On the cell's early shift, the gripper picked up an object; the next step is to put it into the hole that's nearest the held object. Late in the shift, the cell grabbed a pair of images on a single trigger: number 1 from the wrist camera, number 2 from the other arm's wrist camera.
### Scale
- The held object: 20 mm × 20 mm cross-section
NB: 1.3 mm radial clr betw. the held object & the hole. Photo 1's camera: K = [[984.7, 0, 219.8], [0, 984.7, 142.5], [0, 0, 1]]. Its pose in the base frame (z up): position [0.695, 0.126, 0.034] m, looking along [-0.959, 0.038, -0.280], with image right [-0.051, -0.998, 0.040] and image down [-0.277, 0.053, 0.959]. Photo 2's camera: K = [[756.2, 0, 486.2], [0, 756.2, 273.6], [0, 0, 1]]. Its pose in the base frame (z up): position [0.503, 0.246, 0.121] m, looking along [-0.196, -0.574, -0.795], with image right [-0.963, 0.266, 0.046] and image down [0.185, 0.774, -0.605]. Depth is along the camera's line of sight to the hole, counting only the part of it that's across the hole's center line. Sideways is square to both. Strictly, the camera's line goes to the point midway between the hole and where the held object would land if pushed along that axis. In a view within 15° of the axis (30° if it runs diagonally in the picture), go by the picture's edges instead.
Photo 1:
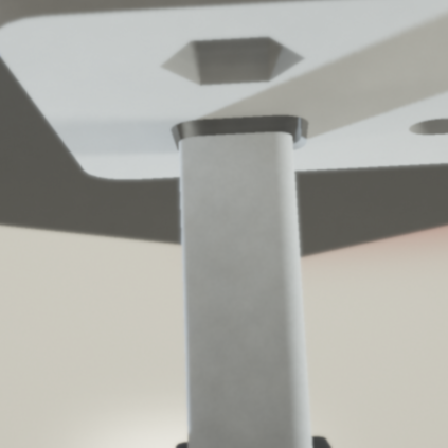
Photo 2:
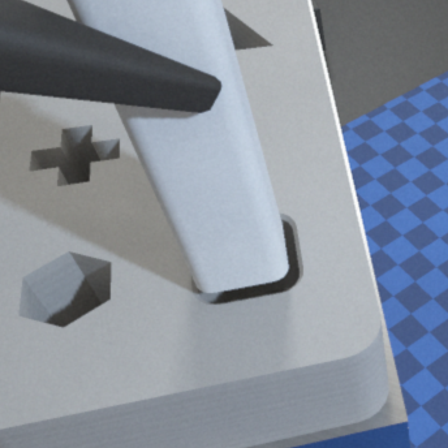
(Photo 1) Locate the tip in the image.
(236, 150)
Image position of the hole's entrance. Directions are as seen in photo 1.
(240, 137)
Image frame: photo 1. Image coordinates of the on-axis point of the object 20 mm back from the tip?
(241, 259)
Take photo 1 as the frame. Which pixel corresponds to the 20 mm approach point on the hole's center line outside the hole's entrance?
(245, 244)
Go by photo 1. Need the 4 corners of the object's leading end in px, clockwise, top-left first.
(176, 137), (292, 131), (290, 162), (186, 167)
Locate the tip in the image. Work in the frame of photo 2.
(240, 252)
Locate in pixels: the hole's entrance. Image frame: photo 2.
(246, 256)
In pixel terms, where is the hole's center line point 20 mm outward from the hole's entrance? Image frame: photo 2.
(226, 196)
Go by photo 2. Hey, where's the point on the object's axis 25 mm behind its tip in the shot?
(212, 174)
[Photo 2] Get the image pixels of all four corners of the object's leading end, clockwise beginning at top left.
(192, 227), (280, 212), (290, 278), (196, 295)
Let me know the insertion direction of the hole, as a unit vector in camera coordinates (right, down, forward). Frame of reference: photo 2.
[-0.05, 0.61, 0.79]
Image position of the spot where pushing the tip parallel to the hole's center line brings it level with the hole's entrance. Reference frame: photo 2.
(242, 259)
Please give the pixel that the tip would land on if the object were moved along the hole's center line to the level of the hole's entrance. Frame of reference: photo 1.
(236, 136)
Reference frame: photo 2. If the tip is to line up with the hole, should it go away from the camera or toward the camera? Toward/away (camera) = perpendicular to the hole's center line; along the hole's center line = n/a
Away
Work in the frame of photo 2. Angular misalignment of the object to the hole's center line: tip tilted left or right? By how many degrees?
Right, 1°
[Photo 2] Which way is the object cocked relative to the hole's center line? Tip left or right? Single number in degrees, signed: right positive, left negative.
1
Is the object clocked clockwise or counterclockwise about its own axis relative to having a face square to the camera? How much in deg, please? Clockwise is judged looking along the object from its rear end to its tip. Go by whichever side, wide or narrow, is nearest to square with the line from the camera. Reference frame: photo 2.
Clockwise, 10°
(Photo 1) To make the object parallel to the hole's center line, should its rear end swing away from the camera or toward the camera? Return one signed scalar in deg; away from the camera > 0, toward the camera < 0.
1
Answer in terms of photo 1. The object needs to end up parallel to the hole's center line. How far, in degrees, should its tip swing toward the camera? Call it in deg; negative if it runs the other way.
1
